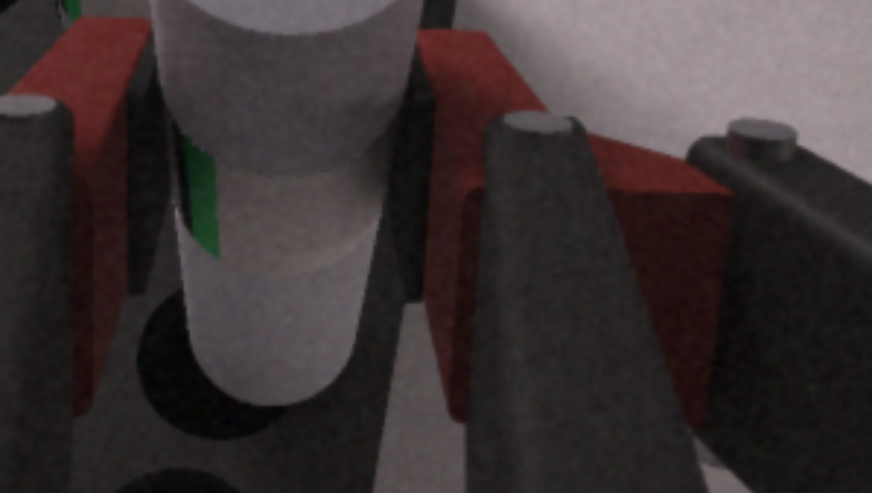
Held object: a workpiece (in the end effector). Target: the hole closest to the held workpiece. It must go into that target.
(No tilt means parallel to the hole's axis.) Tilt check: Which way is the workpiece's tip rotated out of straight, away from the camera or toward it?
The tip is rotated 3.3° away from the camera.

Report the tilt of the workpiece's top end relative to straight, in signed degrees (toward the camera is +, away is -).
+3.3°

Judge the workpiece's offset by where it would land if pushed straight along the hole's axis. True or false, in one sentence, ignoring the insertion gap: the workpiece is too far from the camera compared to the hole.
True, it is too far from the camera.

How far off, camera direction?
2 mm too far from the camera.

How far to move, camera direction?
2 mm toward the camera.

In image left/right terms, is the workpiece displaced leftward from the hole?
No
